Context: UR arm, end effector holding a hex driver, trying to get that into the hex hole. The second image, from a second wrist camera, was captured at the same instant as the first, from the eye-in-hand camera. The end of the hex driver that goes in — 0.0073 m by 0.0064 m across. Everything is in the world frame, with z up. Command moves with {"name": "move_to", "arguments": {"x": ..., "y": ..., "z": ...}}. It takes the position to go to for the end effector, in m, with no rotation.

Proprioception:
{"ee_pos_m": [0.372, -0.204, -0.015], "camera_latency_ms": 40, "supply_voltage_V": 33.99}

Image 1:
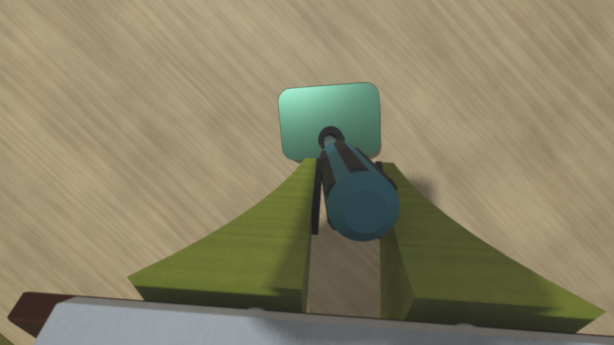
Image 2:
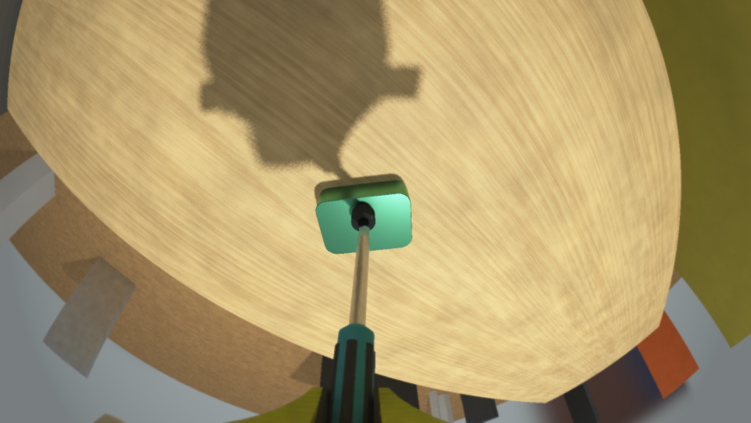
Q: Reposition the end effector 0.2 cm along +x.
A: {"name": "move_to", "arguments": {"x": 0.374, "y": -0.204, "z": -0.015}}
